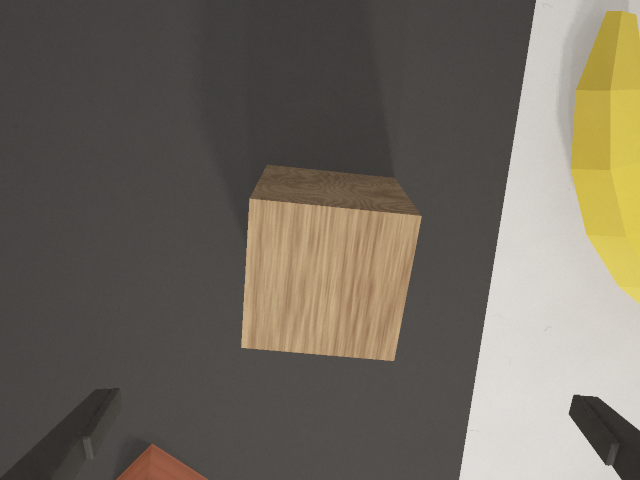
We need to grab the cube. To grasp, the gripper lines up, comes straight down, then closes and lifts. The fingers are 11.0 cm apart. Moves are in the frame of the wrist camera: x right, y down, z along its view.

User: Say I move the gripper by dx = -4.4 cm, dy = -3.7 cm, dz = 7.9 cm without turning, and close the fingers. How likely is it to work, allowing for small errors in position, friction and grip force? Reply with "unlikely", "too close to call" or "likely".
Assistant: unlikely

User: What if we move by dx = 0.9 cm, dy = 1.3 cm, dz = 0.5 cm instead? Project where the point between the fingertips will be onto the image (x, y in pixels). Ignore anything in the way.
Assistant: (379, 445)

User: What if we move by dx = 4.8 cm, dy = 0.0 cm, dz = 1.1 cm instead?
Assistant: (523, 386)

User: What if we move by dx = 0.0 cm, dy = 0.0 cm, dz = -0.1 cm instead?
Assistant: (347, 401)

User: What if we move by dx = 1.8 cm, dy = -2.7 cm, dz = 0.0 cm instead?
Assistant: (421, 289)
